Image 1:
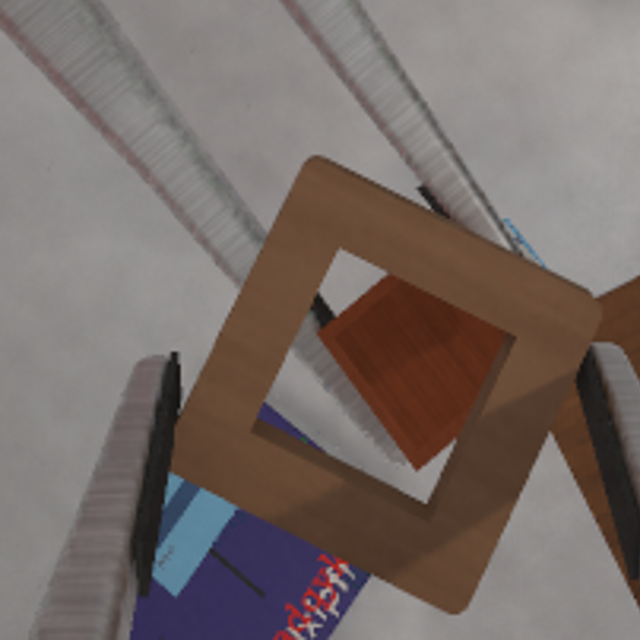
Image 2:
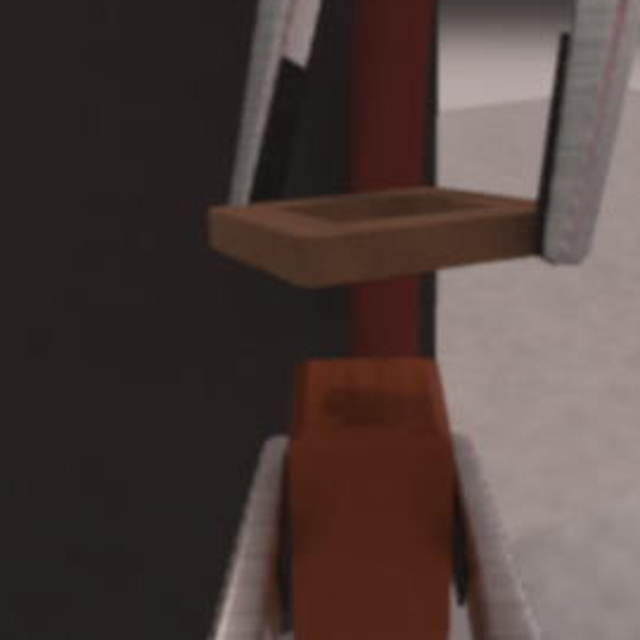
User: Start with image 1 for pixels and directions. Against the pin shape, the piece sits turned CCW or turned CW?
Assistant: CCW
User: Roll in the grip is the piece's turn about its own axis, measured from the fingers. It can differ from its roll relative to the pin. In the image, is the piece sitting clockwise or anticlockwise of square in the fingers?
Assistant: clockwise
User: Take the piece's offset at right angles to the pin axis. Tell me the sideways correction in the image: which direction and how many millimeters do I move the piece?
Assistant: Right, 2 mm
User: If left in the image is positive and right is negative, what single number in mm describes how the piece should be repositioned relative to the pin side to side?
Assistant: -2 mm
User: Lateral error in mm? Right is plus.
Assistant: -2 mm
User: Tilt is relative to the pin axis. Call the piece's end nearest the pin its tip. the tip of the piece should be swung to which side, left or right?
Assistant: right
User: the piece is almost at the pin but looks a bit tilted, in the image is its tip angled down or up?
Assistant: its tip is angled up.
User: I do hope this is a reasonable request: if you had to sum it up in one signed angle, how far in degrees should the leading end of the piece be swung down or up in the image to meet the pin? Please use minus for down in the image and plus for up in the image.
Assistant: -9°
